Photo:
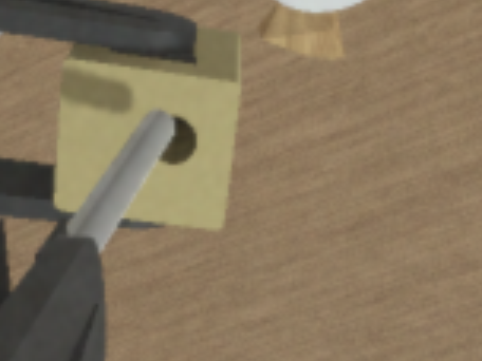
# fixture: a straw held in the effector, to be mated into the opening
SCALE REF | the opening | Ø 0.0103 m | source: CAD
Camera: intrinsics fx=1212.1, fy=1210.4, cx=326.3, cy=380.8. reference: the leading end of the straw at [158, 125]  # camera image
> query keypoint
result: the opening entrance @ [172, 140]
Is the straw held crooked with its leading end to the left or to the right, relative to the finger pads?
right
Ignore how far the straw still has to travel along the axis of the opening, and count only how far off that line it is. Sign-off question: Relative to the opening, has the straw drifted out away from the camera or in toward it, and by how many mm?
In toward the camera, 5.0 mm
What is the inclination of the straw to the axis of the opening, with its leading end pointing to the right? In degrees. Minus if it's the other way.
8
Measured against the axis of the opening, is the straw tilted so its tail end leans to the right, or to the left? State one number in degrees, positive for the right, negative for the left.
-8
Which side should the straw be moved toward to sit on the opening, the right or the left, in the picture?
right
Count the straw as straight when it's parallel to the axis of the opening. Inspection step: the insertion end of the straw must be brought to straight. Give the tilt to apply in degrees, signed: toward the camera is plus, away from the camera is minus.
-6°
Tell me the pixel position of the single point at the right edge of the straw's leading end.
[174, 130]
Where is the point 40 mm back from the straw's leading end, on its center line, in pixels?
[104, 207]
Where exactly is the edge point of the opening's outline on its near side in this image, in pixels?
[177, 115]
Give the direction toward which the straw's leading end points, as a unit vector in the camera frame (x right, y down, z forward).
[0.11, -0.52, 0.85]
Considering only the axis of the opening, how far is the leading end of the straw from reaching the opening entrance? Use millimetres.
9.1 mm
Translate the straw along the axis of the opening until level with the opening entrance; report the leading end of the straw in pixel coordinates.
[161, 113]
